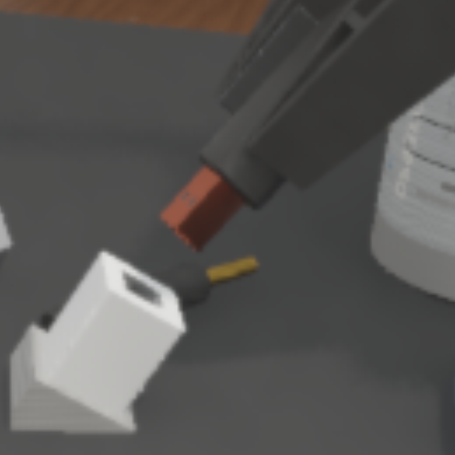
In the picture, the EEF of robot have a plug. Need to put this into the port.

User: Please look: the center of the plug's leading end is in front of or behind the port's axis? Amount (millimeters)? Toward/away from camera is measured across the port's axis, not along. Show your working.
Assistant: Tip at [179, 236], port at [142, 290]
Gap along the axis ≈ 12.1 mm
Pushed straight in, it lands at [142, 290]
Its miss has a component of 0.1 px away from the viewer
Scale that way ≈ 1.62 px/mm
Offset = 0.1 / 1.62 = 0.1 mm
So: behind, 0.1 mm
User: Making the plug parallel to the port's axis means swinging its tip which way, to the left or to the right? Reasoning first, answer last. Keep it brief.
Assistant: Tip at [179, 236]
10 mm back along its center line: [219, 193]
If it were straight, that would be at [212, 189]
The difference has a component of 7.7 px to the right
At about 5.7 px/mm, that's 7.7 / 5.7 = 1.4 mm
Its tail end leans asin(1.4 / 10) = 8° that way, so its tip points to the left
So: right
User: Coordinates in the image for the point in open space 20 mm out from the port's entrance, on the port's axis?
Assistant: [206, 199]
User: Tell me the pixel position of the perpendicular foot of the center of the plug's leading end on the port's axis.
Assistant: [180, 236]
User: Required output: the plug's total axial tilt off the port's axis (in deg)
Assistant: 17°
